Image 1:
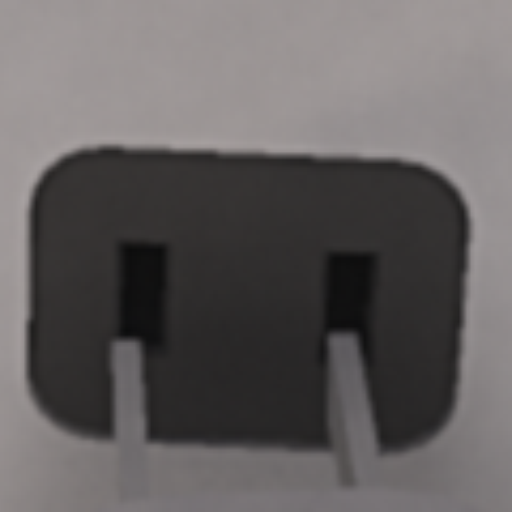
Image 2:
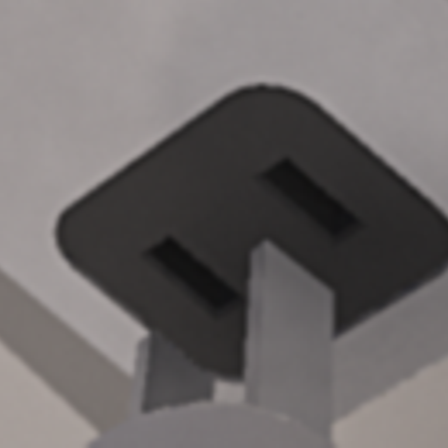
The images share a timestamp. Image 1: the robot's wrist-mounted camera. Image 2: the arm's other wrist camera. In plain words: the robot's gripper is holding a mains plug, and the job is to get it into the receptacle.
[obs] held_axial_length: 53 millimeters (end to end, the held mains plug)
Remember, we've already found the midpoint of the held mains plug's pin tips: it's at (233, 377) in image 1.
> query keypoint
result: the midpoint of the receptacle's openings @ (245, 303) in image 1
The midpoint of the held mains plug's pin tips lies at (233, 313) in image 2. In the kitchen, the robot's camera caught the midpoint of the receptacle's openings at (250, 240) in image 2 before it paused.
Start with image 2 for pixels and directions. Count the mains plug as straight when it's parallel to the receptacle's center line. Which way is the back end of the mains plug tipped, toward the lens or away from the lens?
Toward the lens
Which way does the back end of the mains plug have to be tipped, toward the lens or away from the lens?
Away from the lens
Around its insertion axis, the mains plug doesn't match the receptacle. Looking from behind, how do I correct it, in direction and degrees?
Clockwise by 2.4°
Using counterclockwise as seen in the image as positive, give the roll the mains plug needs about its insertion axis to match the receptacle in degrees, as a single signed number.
-2.4
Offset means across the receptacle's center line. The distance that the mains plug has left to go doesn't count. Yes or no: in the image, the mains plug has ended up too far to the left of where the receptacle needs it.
Yes
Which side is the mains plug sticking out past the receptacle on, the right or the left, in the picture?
left
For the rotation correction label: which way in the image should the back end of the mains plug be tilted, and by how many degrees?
Left, 2.2°
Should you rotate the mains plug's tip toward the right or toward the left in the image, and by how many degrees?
Toward the right, 2.2°
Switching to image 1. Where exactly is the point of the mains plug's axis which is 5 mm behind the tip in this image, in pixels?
(241, 444)
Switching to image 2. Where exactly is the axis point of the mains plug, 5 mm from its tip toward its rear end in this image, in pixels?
(230, 371)
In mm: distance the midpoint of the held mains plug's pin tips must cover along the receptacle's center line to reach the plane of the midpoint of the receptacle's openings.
6.2 mm
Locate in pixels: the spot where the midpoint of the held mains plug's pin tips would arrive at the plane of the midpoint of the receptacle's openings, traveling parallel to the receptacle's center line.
(241, 245)
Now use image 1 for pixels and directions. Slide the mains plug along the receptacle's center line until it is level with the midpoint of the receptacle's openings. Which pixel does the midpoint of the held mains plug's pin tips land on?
(230, 301)
